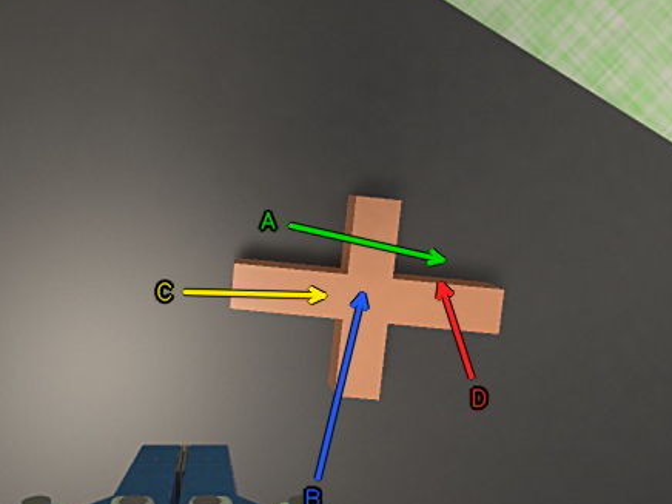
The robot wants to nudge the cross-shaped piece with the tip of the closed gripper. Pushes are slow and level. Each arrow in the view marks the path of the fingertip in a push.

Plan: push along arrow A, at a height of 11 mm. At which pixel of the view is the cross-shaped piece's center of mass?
(363, 294)

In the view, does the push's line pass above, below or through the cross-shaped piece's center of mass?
Above it

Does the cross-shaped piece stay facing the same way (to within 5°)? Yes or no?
No
